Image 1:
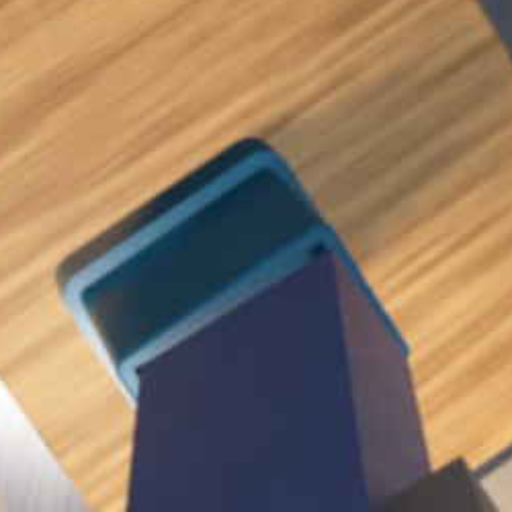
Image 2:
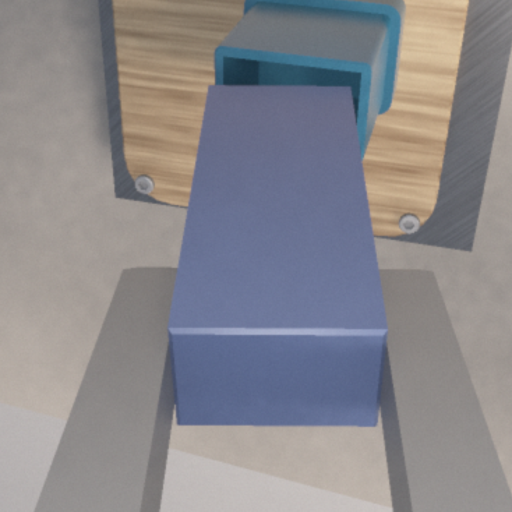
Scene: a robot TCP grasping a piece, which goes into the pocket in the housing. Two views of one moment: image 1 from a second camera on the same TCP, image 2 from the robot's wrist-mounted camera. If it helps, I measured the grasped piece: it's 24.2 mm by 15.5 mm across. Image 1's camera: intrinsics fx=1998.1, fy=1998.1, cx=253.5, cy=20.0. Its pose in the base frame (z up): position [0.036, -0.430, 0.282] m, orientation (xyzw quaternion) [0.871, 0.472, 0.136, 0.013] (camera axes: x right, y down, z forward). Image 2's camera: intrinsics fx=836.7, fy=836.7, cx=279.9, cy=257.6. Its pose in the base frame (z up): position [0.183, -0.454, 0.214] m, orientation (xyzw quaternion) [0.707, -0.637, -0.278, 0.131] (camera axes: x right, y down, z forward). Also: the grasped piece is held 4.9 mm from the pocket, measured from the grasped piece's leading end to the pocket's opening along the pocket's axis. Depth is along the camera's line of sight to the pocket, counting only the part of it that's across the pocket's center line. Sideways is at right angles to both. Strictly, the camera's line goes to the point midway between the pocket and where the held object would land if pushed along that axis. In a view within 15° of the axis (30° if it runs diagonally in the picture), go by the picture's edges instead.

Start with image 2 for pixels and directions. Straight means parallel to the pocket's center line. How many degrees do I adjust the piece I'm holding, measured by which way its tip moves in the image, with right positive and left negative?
13°
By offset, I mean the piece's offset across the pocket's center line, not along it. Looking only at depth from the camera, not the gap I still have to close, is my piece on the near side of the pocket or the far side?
It's on the far side.
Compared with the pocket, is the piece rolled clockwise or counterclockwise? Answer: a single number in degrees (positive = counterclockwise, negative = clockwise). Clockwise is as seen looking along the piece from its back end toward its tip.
1
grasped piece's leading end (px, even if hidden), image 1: (274, 361)
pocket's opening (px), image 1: (266, 362)
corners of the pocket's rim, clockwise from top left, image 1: (132, 369), (321, 239), (395, 354), (210, 483)
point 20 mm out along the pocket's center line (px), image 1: (311, 424)
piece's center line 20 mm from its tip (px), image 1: (279, 445)
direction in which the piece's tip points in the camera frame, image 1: [-0.01, -0.24, 0.97]
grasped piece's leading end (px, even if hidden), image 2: (279, 125)
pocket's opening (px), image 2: (289, 107)
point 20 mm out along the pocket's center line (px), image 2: (262, 156)
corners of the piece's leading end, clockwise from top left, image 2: (211, 86), (347, 87), (342, 161), (215, 160)
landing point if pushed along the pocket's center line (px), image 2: (285, 114)
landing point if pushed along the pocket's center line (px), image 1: (264, 347)
